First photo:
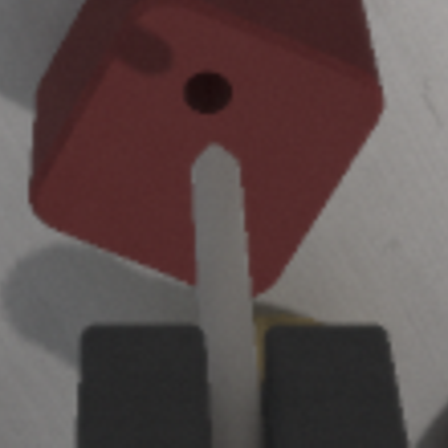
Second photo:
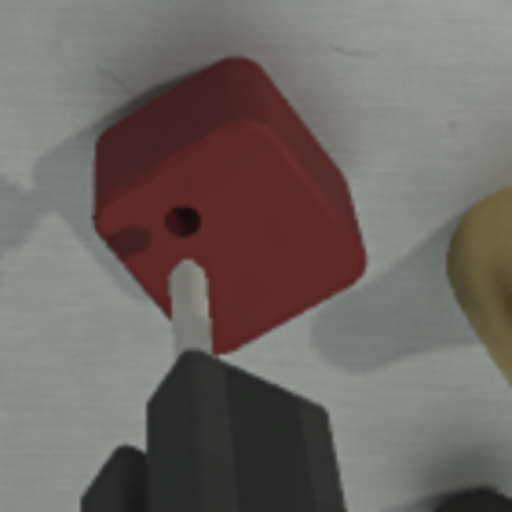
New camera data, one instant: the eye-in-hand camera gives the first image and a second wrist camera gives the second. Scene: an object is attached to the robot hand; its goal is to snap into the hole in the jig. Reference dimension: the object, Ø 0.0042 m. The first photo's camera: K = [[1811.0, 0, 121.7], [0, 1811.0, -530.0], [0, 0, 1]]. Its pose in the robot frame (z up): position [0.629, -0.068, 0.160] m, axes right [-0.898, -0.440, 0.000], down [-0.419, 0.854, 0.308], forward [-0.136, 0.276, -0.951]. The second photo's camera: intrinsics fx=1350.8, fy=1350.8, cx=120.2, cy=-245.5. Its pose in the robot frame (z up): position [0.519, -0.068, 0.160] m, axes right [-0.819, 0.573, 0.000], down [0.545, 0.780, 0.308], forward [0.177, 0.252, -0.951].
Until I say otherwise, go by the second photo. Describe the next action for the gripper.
It's lined up and straight, so slide it straight in.
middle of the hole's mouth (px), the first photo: (207, 92)
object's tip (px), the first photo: (214, 151)
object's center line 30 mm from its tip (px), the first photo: (233, 421)
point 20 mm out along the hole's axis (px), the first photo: (218, 244)
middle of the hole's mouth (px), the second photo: (182, 221)
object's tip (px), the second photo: (186, 264)
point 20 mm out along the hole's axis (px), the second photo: (190, 335)
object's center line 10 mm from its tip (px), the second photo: (191, 322)
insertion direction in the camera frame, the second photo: [0.00, -0.31, 0.95]
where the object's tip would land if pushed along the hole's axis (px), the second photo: (183, 220)
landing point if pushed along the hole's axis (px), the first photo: (210, 93)
